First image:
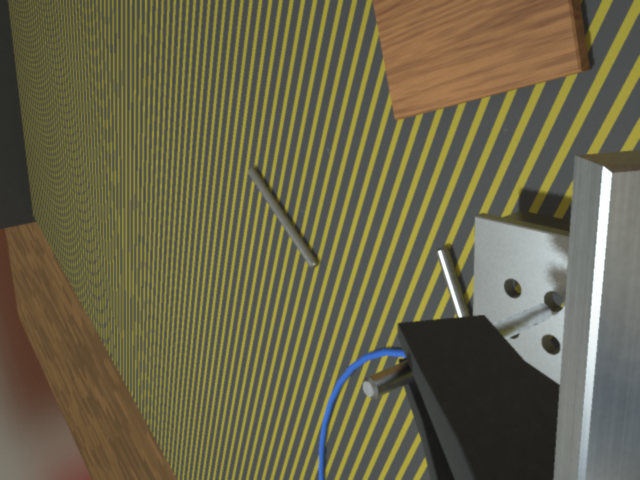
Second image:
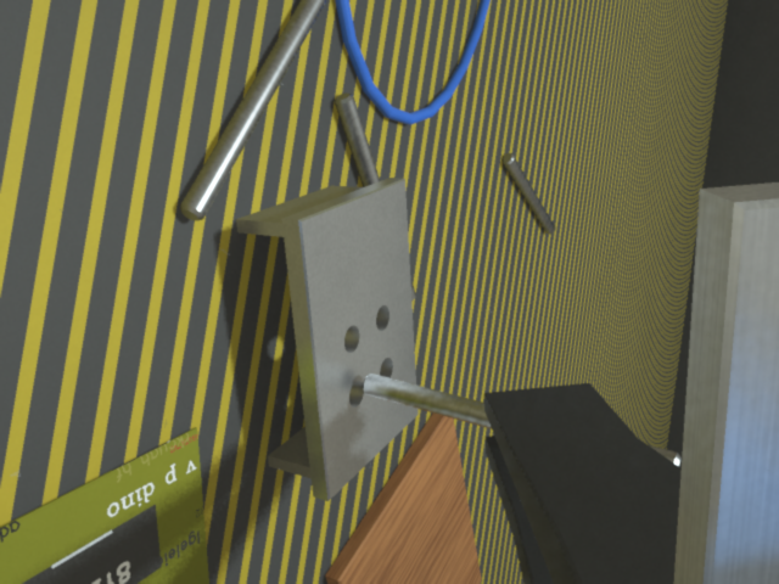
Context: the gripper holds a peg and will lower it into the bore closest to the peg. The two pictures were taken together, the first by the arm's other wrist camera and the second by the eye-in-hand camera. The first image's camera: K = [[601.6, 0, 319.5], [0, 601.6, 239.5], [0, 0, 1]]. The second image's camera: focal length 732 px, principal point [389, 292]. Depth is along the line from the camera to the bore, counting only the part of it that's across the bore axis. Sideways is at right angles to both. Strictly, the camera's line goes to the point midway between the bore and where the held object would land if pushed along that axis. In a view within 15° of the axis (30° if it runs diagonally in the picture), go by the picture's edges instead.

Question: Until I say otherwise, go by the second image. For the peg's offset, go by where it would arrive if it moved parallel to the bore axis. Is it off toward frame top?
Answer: Yes

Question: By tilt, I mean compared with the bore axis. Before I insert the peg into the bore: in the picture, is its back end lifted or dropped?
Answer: Dropped

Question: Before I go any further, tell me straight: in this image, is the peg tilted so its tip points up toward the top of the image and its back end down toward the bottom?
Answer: Yes
